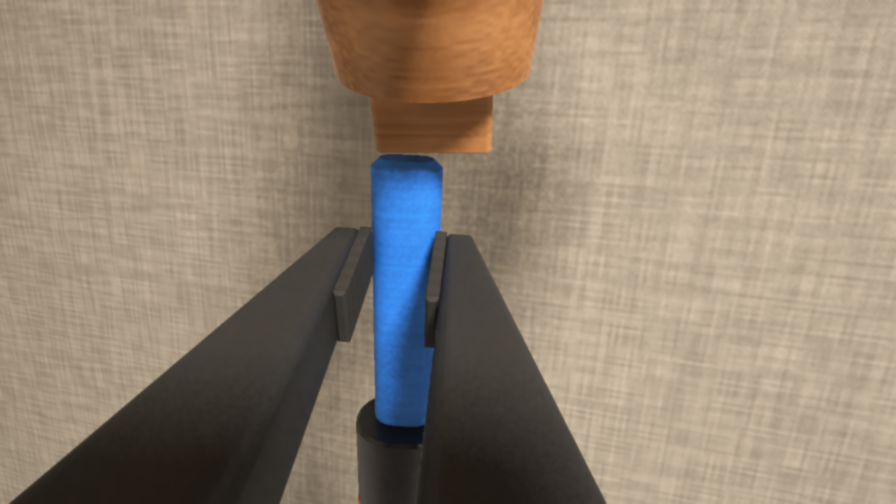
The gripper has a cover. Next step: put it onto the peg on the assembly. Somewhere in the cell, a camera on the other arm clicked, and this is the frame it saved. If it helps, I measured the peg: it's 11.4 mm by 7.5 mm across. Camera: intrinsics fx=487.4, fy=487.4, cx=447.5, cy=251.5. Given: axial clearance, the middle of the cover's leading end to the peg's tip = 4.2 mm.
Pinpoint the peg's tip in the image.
[407, 158]
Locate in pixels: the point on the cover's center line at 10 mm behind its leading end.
[433, 67]
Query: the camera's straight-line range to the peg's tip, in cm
7.8 cm
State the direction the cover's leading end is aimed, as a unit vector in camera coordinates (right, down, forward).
[0.02, 0.75, 0.67]
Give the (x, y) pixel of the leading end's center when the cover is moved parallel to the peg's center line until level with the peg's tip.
[435, 159]
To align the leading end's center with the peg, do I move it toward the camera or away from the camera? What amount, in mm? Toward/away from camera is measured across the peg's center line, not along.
0.5 mm away
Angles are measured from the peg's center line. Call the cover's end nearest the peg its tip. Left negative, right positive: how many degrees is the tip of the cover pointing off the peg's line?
4.7°
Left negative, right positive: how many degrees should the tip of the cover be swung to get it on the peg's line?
-4.7°
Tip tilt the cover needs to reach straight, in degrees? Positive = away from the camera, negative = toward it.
-17.6°
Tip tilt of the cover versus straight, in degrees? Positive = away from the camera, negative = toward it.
+17.6°
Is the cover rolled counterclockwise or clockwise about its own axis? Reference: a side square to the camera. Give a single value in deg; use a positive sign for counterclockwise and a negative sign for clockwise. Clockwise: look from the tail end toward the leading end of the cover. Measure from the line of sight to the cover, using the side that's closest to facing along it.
-5.3
